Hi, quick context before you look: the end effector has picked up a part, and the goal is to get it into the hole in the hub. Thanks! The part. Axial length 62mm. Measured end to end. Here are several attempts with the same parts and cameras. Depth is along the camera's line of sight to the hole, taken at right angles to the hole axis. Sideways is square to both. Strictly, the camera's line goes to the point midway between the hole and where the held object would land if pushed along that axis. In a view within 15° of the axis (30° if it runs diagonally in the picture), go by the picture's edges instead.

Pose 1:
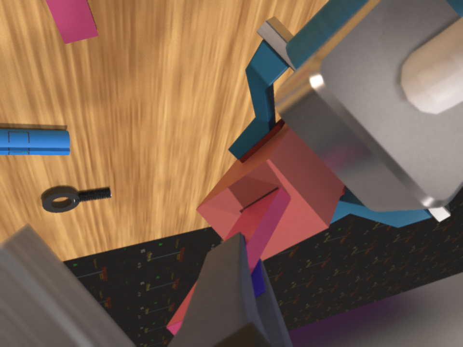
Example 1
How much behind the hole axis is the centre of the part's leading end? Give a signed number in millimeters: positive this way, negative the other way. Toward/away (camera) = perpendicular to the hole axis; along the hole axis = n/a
-2
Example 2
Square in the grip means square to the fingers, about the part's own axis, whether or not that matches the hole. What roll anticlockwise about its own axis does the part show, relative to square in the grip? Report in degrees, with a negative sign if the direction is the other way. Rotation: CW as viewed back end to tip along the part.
6.9
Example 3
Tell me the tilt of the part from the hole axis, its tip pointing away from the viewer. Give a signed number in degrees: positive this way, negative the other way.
-0.2
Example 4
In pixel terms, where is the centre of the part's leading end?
[267, 204]

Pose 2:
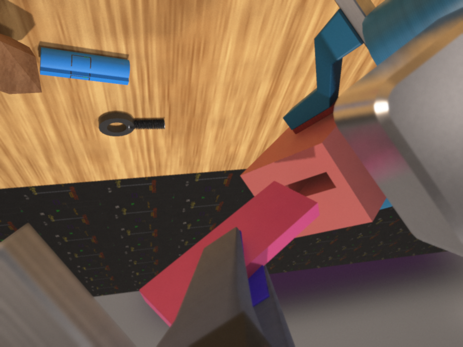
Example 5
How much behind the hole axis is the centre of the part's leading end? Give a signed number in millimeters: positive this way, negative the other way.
-2
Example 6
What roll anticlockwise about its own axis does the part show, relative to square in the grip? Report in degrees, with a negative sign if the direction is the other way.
-30.4
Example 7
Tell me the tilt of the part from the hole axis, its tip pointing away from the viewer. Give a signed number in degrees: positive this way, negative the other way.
-14.0
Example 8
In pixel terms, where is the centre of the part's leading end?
[296, 197]

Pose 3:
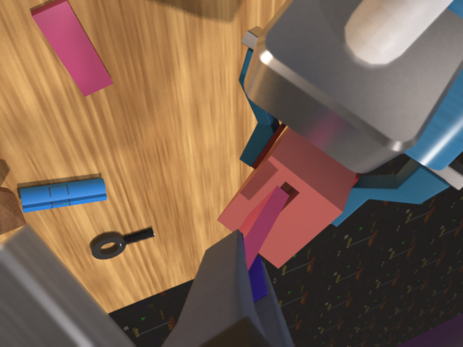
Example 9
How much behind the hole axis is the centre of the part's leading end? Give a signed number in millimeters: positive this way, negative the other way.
-2
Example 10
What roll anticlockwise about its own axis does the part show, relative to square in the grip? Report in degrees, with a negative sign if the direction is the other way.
18.1
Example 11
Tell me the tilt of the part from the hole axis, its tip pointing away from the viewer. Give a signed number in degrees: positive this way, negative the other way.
0.0
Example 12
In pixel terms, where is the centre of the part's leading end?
[267, 205]

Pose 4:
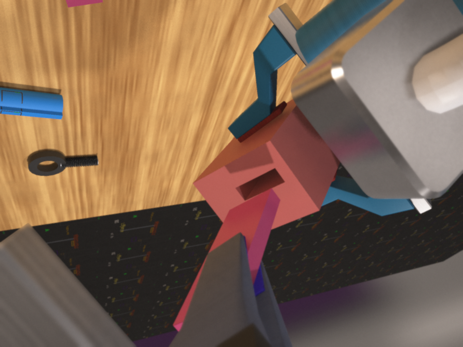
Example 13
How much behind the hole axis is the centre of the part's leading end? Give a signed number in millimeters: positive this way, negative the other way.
1
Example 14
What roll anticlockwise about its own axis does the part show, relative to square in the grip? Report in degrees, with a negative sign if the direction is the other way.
0.0
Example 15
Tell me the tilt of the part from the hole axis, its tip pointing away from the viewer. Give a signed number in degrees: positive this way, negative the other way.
6.9
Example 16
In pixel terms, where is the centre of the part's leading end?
[254, 204]

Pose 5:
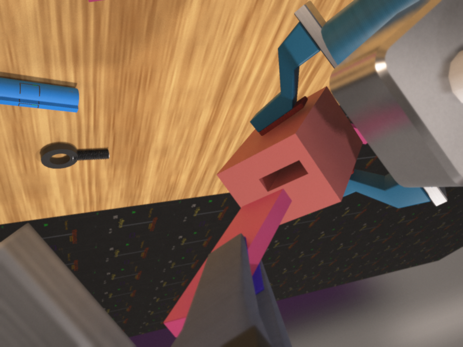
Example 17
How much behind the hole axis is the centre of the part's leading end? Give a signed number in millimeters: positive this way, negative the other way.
0
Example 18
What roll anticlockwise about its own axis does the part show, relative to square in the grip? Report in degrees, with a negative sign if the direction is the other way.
0.0
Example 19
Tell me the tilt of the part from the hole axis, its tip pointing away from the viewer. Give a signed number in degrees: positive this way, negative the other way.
0.0
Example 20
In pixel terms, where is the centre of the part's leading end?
[266, 203]

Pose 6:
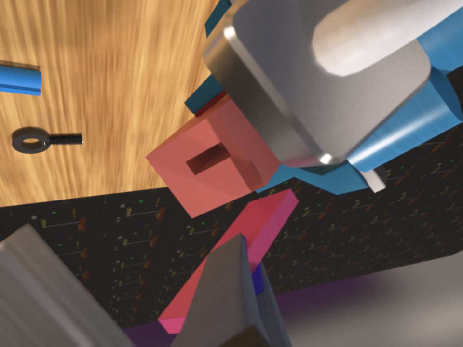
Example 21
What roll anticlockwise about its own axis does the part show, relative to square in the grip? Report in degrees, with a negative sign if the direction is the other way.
-2.3
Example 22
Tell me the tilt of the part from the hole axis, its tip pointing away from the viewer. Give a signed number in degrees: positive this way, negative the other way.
-3.0
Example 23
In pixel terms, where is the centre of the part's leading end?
[273, 201]

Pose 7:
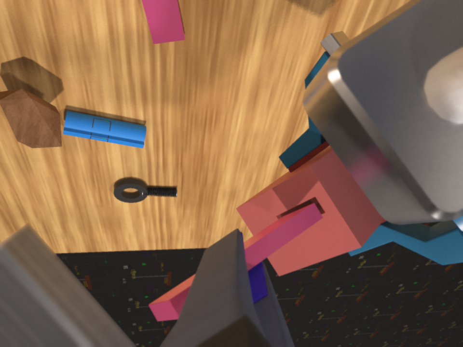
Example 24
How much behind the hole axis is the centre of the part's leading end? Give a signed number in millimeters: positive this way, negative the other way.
-5
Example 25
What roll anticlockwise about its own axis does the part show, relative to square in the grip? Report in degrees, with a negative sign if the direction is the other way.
10.3
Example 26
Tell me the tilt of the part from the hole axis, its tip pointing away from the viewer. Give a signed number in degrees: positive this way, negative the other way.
-12.7
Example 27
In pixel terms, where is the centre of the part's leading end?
[302, 216]

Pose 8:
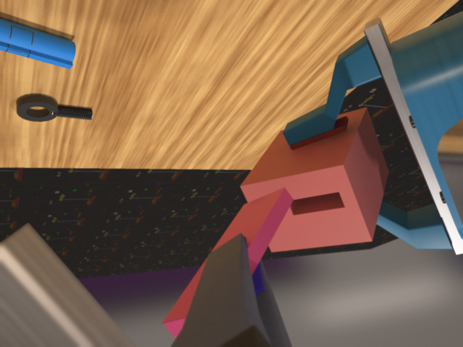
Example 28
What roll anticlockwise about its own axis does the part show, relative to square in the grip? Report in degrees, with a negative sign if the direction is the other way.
0.0
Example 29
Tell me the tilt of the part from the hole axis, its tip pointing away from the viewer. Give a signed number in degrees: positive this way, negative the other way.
-2.0
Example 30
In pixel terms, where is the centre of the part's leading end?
[268, 201]
